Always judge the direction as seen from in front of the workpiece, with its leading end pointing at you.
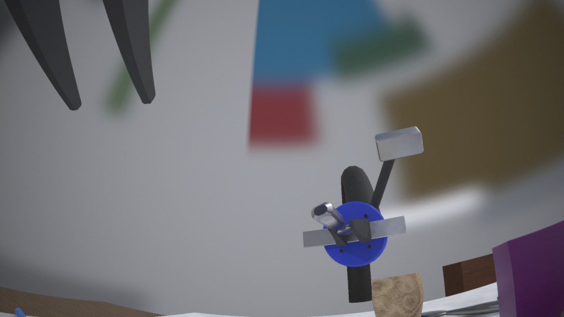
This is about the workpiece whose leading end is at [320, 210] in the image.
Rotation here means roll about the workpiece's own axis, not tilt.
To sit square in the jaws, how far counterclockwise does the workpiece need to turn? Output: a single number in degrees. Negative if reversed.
-17

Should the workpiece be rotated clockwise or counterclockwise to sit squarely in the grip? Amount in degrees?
clockwise, 17°
